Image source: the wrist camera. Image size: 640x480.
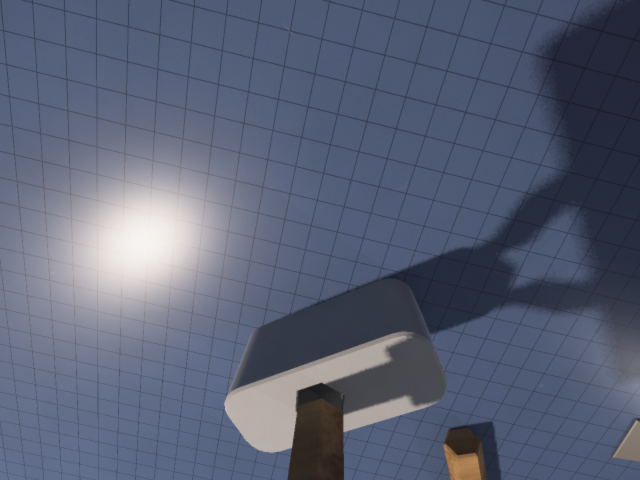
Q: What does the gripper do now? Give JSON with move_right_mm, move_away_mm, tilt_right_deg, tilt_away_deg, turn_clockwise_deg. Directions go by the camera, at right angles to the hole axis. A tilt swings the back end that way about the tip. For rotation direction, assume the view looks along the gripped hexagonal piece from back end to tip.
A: {"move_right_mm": -0.4, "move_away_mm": 0.0, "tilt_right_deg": 0, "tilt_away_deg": 0, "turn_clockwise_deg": 0}
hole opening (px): [319, 403]
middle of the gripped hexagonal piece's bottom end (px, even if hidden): [319, 416]
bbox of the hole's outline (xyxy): [296, 384, 343, 422]
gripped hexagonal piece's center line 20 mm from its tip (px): [316, 464]
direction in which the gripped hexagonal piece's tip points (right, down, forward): [0.06, -0.36, 0.93]
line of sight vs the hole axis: 46°
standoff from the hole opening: 6.0 mm
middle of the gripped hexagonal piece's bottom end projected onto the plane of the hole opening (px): [320, 403]
